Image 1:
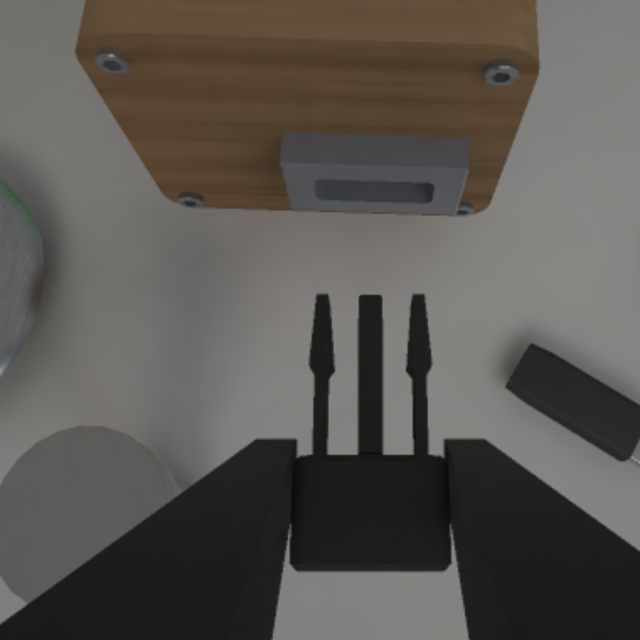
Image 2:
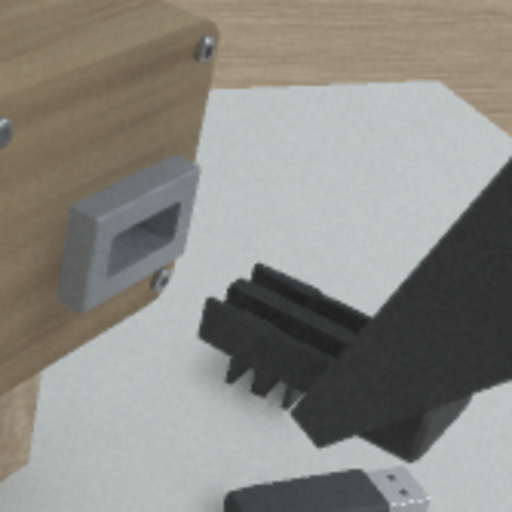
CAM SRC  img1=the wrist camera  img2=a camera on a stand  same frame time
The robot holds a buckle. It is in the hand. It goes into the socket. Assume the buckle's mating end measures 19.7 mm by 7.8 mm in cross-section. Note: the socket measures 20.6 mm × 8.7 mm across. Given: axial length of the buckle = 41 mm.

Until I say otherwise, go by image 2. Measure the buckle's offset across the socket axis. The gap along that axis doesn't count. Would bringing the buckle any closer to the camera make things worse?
No
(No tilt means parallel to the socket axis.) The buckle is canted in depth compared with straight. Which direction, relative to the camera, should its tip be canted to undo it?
Away from the camera
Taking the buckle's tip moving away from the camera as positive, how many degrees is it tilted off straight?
-2.0°
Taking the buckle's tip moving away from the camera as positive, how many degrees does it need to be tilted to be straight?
2.0°
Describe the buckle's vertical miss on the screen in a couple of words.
Too far down
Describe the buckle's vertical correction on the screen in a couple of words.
Move it up
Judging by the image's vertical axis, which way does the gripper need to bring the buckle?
Up
